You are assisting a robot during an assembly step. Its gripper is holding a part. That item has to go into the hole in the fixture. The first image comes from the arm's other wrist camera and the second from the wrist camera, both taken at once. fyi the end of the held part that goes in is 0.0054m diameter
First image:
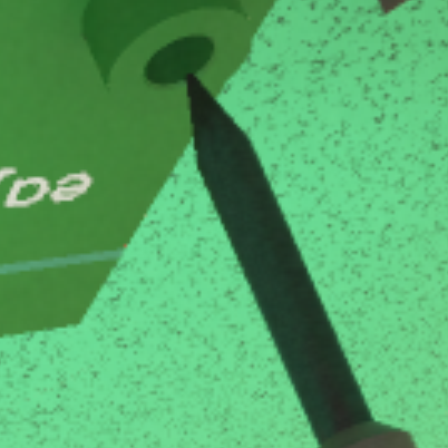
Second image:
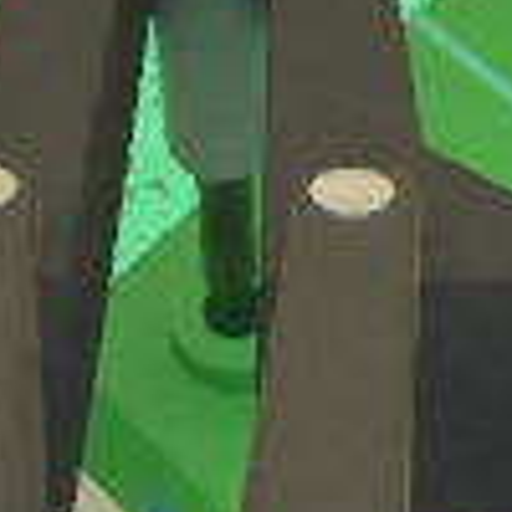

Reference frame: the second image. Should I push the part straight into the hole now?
Yes. It's lined up and straight, so guide it straight in.
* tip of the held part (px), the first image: (189, 76)
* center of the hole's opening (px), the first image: (181, 63)
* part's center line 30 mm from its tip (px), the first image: (320, 374)
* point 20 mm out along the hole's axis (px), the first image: (267, 260)
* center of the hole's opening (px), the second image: (235, 307)
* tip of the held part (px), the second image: (231, 305)
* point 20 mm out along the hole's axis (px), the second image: (230, 222)
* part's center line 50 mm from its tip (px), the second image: (217, 65)
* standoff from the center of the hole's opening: 1.7 mm
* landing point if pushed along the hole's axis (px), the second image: (231, 312)
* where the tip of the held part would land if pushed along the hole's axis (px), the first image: (182, 59)
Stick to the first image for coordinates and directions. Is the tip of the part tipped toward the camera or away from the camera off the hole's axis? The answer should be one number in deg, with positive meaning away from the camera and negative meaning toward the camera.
+1
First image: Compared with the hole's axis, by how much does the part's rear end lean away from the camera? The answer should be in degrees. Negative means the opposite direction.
-1
